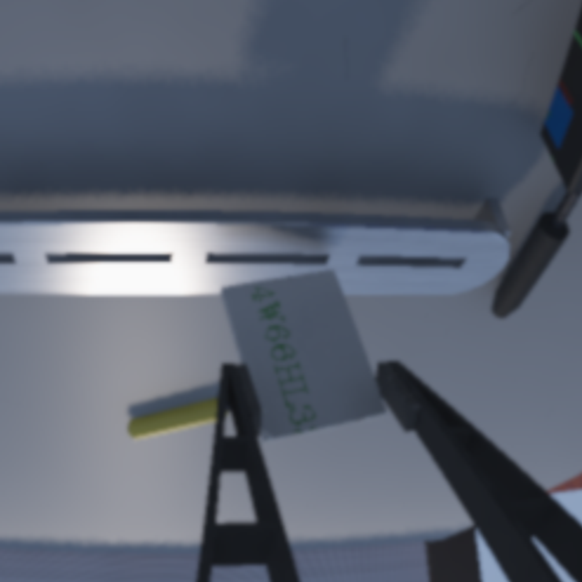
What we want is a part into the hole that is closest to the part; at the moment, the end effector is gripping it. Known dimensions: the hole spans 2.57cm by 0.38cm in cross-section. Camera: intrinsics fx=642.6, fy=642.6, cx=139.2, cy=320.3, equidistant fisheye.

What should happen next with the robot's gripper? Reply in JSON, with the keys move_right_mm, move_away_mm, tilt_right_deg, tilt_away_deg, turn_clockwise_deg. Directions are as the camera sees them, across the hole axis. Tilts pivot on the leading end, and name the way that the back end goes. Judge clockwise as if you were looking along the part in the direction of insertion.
{"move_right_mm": -1.4, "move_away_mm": -0.4, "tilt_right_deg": -10, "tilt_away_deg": -3, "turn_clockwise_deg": 0}
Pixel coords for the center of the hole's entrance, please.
(268, 258)
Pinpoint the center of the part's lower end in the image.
(277, 279)
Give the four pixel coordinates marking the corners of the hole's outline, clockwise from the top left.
(206, 252), (330, 254), (326, 265), (204, 263)
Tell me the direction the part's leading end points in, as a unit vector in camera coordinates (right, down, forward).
[-0.19, -0.86, 0.47]
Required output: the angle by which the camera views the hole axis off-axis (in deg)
55.6 degrees
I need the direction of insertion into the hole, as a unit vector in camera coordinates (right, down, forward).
[0.00, -0.87, 0.49]
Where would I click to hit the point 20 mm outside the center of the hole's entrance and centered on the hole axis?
(278, 346)
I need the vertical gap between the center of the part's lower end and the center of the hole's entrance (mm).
5.1 mm
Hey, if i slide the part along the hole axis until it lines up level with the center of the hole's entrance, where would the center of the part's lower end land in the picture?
(275, 258)
